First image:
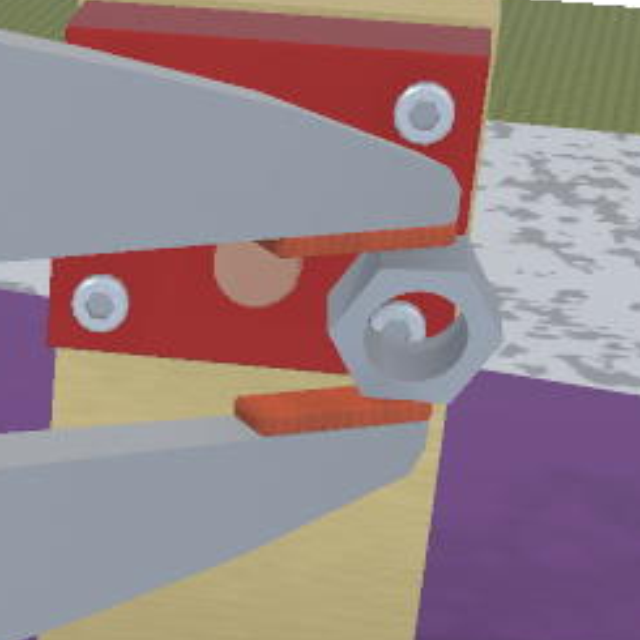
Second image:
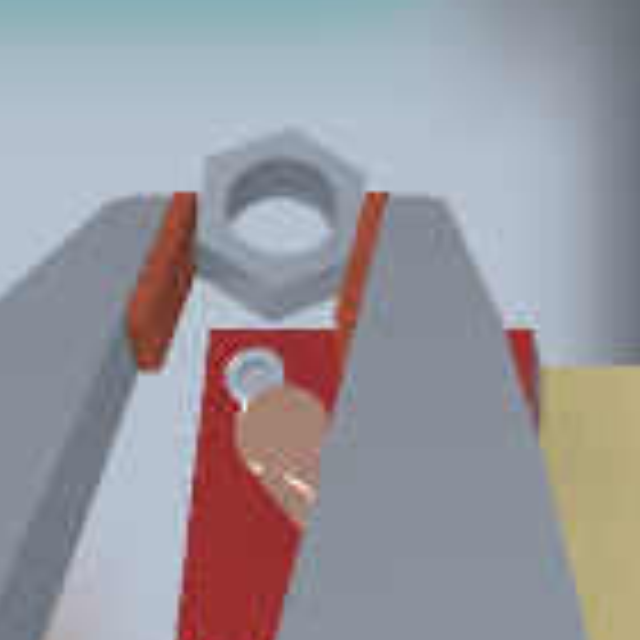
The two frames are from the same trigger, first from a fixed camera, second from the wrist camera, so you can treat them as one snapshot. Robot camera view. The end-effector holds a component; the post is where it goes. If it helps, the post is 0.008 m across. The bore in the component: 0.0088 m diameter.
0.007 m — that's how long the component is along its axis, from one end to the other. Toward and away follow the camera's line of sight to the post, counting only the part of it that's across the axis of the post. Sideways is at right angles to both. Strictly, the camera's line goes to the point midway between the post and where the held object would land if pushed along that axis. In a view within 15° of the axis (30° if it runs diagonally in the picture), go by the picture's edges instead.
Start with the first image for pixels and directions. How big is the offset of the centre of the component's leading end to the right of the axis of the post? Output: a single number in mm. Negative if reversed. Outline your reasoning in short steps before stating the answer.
Leading end at (412, 297), post at (255, 266)
Gap along the axis ≈ 5.5 mm
Pushed straight on, it lands at (415, 279)
Its miss has a component of 158.3 px to the right
Scale that way ≈ 11.25 px/mm
Offset = 158.3 / 11.25 = 14.1 mm
Final answer: 14.1
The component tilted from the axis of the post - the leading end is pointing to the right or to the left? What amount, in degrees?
Left, 7°
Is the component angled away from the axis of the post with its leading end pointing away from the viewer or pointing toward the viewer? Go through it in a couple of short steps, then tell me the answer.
Leading end at (412, 297)
10 mm back along its center line: (417, 356)
If it were straight, that would be at (408, 331)
The difference has a component of 24.7 px away from the viewer
At about 11.58 px/mm, that's 24.7 / 11.58 = 2.1 mm
Its tail end leans asin(2.1 / 10) = 12° that way, so its leading end points toward the viewer
Final answer: Toward
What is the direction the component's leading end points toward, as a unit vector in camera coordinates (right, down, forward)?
[0.12, -0.66, 0.75]
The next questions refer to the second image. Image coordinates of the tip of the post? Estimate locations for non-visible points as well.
(280, 428)
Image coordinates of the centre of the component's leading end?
(280, 245)
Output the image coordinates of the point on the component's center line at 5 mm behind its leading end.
(282, 216)
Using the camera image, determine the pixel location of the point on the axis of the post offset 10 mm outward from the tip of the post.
(253, 391)
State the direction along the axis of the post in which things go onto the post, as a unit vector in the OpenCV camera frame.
[0.00, 0.39, 0.92]
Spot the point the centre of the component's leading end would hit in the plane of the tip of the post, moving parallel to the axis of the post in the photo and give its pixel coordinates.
(293, 269)
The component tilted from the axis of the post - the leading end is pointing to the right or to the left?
Left
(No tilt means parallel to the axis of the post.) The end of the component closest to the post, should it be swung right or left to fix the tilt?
It should be swung right.
